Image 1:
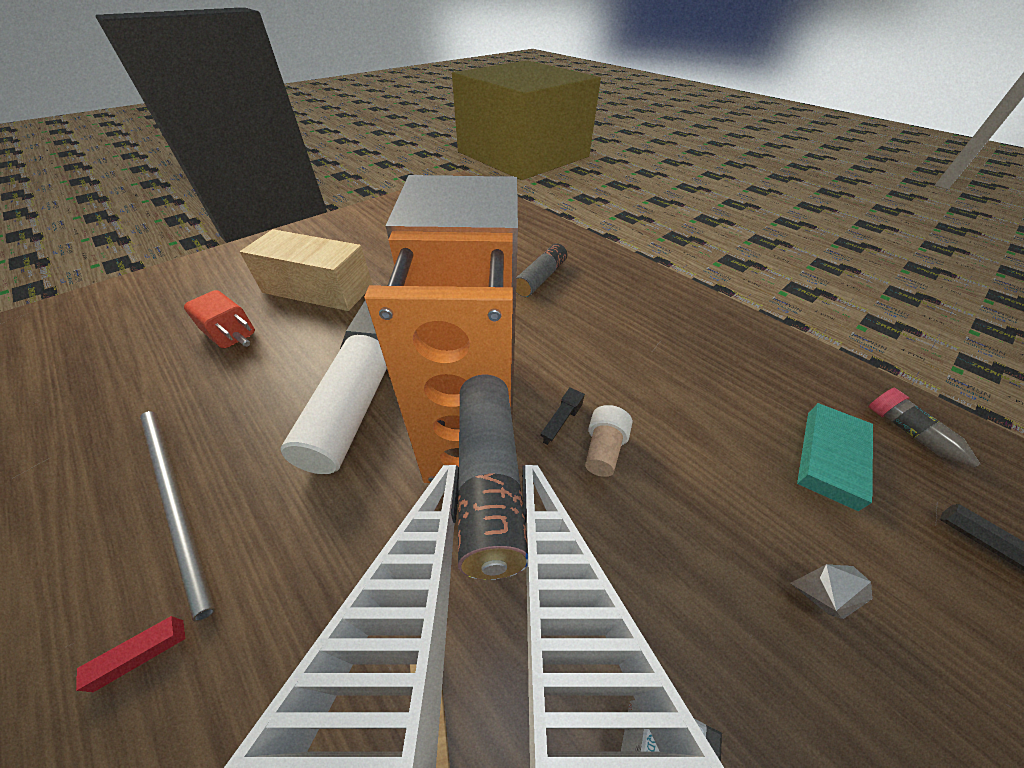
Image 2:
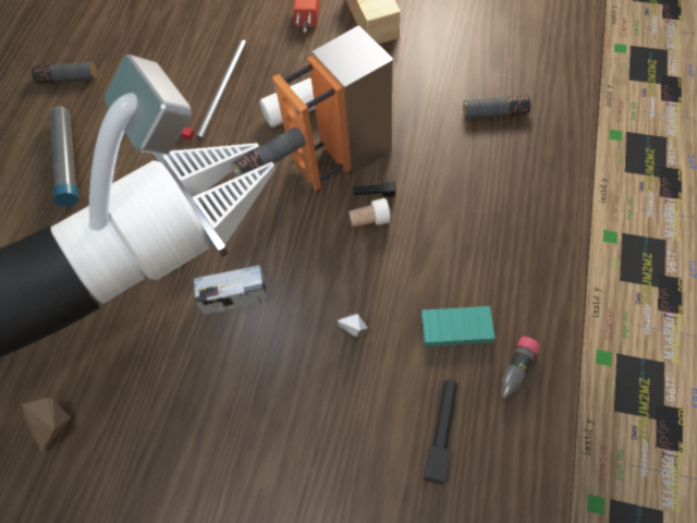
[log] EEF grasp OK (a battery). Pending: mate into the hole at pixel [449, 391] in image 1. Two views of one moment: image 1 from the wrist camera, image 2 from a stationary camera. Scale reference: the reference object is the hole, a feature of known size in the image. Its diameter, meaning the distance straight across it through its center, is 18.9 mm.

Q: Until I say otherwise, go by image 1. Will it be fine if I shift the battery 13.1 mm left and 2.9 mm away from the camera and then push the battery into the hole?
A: Not yet. Swing the battery's rear end 4 degrees left and 8 degrees away from the camera, pivoting on its tip. Then make that move, and guide it straight in.
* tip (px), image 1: (484, 392)
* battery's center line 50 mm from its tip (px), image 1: (491, 511)
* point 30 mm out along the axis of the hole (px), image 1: (439, 459)
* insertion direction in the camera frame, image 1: [0.00, -0.74, 0.67]
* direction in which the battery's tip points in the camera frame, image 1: [-0.09, -0.65, 0.75]
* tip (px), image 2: (299, 136)
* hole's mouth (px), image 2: (292, 126)
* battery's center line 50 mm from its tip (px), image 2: (252, 163)
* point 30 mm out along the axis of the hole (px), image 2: (263, 143)
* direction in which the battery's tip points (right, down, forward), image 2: [0.77, -0.53, 0.36]
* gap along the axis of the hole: 1.4 mm
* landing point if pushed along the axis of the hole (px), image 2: (300, 135)
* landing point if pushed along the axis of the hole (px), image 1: (484, 389)

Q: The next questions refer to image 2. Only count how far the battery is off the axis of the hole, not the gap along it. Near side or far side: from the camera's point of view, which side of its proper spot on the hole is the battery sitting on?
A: Near side
